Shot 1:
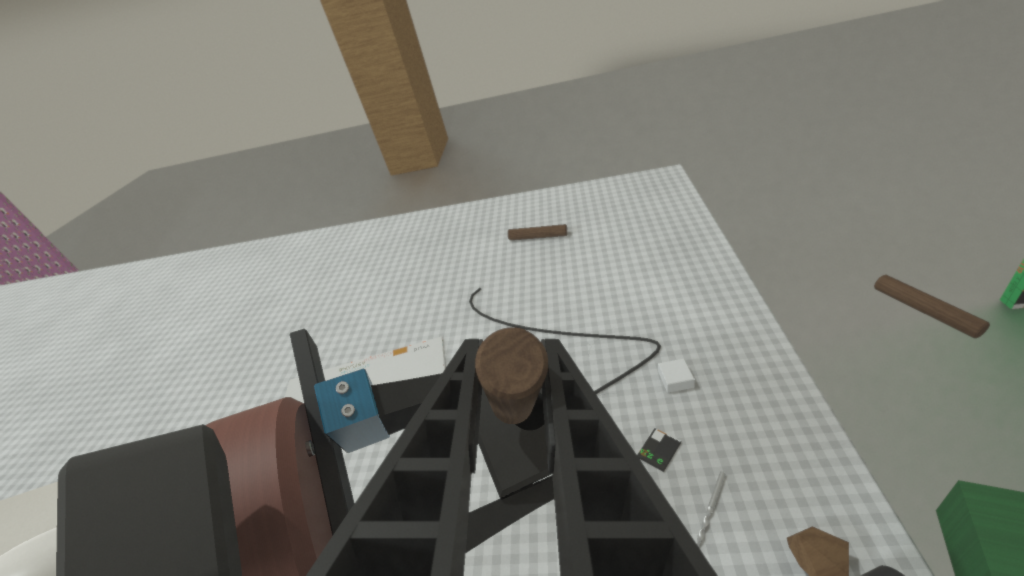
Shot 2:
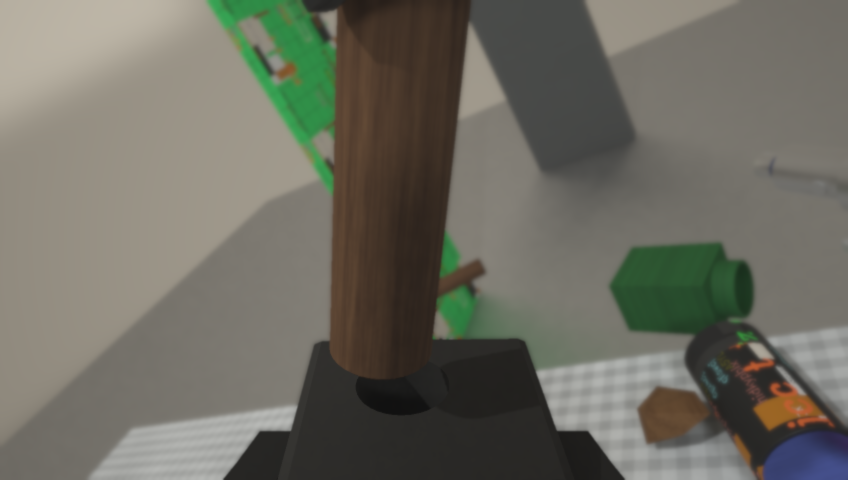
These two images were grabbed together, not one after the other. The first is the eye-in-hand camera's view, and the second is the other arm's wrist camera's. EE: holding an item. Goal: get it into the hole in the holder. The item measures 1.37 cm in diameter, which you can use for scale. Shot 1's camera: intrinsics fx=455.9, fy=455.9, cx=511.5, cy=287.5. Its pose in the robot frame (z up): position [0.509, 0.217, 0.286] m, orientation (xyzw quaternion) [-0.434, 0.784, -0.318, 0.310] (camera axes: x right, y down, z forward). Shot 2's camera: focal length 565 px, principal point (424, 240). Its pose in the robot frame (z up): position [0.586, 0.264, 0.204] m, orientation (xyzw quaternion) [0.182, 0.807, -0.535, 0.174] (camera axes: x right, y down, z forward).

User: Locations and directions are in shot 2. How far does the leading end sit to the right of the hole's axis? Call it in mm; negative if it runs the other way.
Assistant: -3
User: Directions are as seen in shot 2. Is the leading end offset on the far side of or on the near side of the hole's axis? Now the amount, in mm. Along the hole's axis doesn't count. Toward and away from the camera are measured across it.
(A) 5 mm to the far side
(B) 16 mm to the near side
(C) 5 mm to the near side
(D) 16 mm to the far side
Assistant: C
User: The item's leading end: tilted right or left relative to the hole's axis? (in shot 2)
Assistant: left
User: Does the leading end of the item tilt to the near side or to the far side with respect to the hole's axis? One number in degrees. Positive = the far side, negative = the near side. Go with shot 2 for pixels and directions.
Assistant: 2.4
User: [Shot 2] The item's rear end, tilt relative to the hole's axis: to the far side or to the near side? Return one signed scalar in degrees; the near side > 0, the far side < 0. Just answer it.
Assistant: 2.4
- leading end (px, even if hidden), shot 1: (512, 402)
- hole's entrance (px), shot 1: (529, 409)
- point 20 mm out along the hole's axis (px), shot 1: (531, 397)
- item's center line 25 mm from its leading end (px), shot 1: (512, 392)
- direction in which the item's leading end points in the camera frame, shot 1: [0.00, 0.35, 0.94]
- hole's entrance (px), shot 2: (402, 383)
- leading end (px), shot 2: (380, 351)
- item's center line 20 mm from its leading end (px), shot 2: (389, 215)
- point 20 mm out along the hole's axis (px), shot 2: (401, 263)
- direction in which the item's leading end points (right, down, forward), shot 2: [-0.09, 0.90, 0.42]
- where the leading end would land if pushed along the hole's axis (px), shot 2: (382, 407)
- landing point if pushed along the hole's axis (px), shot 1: (512, 408)
